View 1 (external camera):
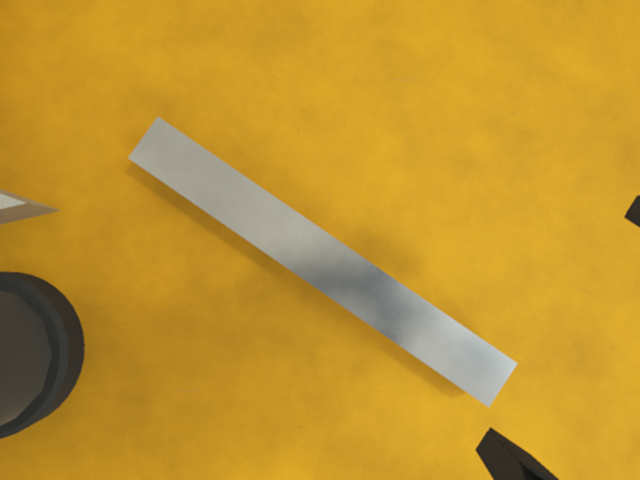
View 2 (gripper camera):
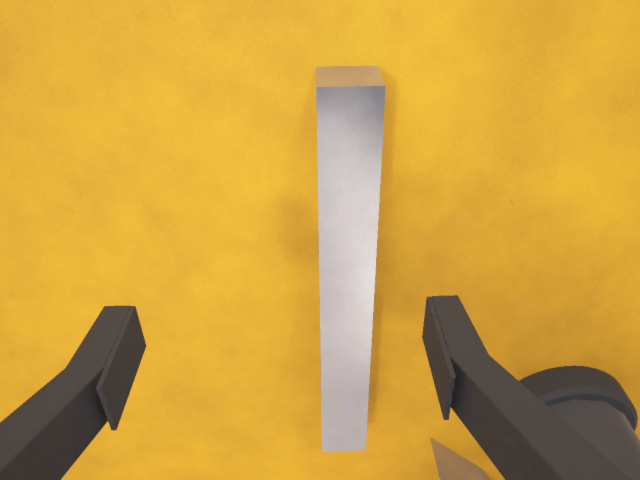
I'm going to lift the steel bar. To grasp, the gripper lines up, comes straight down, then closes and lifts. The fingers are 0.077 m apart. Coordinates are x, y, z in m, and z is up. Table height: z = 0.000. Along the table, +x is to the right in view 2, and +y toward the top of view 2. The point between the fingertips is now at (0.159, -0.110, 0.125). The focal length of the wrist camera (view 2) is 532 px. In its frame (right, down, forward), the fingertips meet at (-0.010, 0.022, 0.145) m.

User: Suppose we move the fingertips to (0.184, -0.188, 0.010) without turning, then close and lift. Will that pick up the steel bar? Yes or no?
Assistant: Yes

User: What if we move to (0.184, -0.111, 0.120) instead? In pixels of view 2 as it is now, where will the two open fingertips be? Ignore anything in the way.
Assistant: (235, 316) and (506, 307)

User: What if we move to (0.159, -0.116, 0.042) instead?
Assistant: (196, 199) and (385, 193)

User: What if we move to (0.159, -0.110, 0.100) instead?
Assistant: (162, 271) and (409, 264)

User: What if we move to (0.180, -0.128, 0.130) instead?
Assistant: (223, 385) and (493, 377)

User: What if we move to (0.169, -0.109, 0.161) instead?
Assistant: (144, 435) and (501, 424)

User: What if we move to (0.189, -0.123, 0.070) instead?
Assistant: (268, 251) and (473, 245)
